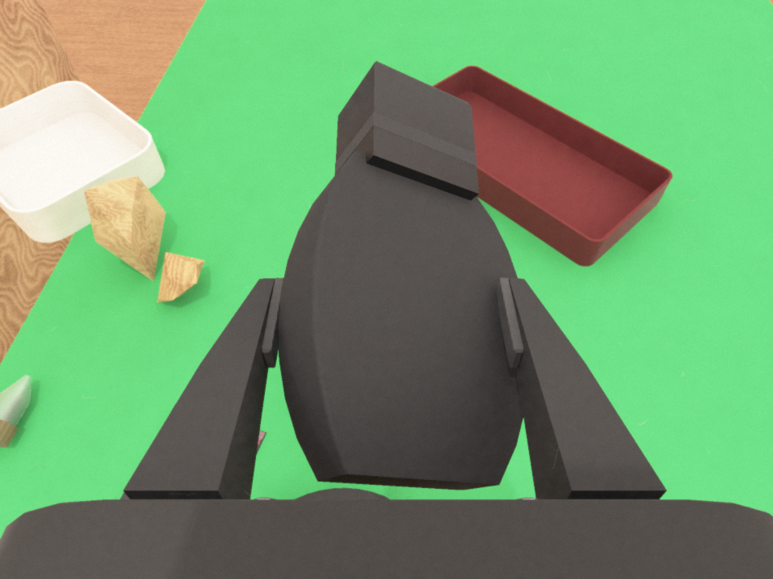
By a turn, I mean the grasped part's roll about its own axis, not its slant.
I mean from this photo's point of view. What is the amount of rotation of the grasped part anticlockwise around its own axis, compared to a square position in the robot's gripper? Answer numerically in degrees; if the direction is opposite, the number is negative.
-30

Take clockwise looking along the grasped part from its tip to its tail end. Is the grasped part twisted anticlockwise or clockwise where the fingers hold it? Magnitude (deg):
Anticlockwise, 30°

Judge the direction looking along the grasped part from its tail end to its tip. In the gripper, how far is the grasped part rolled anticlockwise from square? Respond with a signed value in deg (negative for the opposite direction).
-30

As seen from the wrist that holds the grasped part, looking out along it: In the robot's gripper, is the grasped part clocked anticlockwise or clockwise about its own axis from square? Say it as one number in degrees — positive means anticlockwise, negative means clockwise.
-30
